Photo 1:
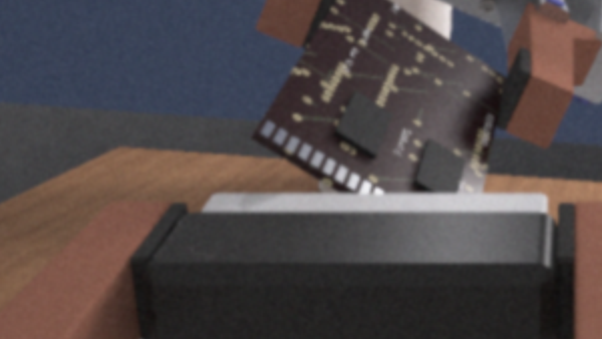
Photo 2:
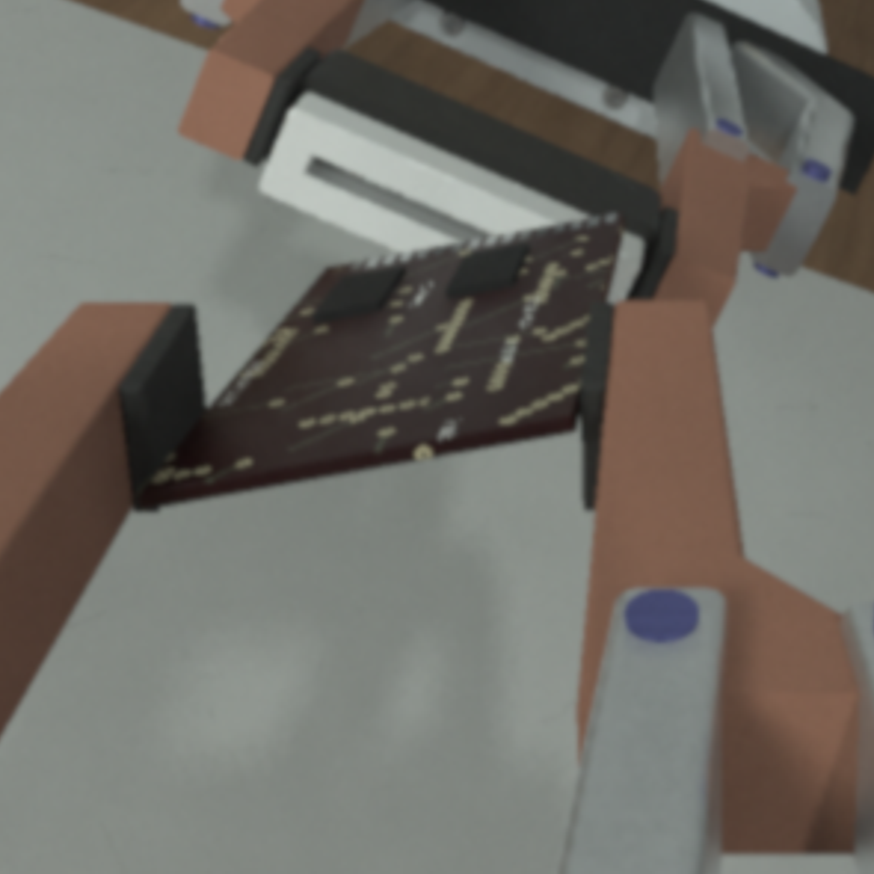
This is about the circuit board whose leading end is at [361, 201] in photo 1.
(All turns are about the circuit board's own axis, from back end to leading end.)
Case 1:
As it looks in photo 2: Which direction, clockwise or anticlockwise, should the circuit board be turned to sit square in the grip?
Clockwise
